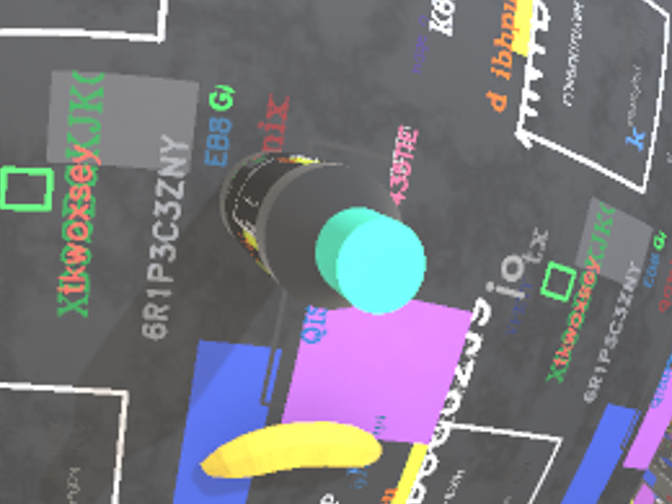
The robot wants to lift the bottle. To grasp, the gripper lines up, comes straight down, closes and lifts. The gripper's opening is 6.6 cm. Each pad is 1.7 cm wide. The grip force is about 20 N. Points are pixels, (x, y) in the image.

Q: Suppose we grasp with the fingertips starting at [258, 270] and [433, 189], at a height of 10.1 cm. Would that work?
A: Yes
